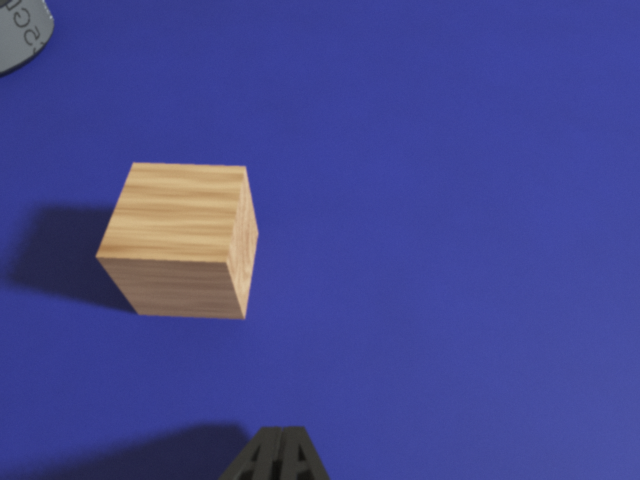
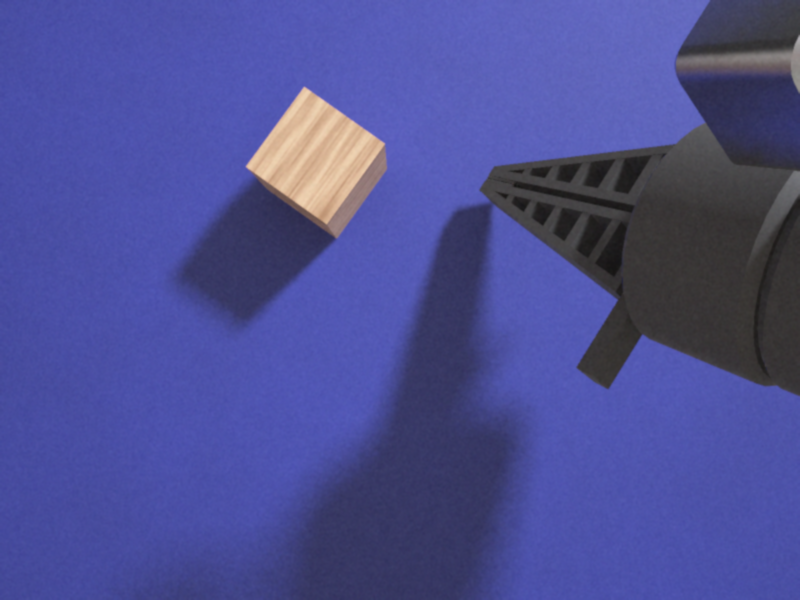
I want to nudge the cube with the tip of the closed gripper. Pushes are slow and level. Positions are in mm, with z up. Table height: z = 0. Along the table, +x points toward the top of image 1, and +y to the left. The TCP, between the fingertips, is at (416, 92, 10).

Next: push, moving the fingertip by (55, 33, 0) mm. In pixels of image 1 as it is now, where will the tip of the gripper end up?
(191, 271)

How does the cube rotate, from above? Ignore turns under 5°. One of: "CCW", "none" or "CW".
none
